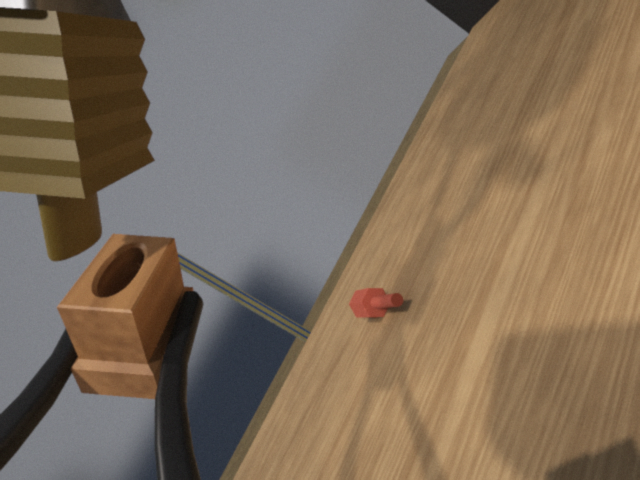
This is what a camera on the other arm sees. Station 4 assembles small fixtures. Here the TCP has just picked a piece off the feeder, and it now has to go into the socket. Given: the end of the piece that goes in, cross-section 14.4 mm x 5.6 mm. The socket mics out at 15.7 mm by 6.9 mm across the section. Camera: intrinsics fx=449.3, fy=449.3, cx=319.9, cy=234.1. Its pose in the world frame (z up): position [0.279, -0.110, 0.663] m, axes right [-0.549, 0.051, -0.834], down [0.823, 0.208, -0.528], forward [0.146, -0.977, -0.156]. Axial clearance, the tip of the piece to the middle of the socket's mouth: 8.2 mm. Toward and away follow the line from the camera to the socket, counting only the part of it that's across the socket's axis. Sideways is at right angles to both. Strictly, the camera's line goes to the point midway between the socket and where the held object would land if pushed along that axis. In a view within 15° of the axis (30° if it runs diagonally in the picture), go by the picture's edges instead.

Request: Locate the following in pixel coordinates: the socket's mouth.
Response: (120, 267)
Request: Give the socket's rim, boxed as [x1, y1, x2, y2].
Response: [96, 244, 143, 294]
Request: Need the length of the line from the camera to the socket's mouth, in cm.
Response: 9.9 cm
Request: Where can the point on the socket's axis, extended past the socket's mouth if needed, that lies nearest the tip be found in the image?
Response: (111, 234)
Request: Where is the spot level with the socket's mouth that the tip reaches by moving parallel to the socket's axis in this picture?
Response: (89, 278)
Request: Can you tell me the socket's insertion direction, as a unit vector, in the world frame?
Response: [0.77, -0.41, -0.49]
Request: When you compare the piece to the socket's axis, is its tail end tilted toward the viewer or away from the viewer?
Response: away
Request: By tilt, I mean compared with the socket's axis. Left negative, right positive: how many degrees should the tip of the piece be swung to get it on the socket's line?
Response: 8°
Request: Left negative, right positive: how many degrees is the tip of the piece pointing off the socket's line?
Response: -8°
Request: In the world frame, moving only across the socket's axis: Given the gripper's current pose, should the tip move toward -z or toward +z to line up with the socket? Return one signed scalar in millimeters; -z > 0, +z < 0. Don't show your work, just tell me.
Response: 3.5
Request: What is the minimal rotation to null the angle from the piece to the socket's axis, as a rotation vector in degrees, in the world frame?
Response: [-6, 2, -12]
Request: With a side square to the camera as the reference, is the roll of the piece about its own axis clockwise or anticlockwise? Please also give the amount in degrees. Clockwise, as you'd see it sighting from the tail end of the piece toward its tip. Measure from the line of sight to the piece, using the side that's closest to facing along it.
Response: 34° clockwise
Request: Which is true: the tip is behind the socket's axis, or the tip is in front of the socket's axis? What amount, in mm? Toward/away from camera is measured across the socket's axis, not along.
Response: 0.4 mm in front
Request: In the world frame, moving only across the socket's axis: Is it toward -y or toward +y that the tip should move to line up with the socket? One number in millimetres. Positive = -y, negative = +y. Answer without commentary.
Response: 3.0
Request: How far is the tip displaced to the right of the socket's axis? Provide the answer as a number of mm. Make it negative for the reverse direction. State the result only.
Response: -6.0
